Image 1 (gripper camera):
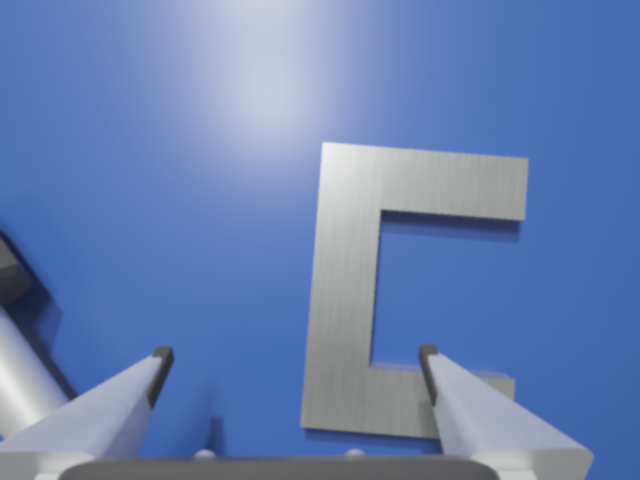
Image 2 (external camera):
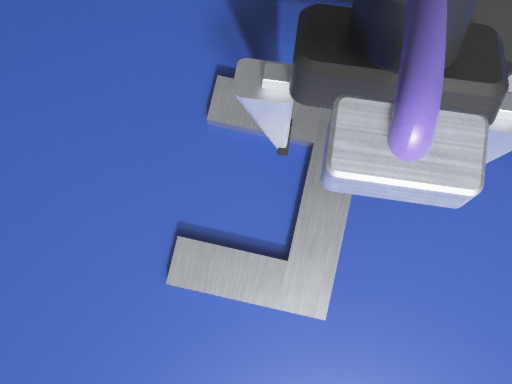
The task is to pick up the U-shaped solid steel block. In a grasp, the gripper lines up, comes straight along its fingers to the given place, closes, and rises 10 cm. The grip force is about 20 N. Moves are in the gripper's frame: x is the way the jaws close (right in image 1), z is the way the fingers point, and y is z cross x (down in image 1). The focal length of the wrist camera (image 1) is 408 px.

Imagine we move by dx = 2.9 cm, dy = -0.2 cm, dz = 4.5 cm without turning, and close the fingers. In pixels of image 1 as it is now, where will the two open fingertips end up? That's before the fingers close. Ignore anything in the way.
[265, 280] and [459, 278]

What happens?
It's held firmly, and lifts cleanly.
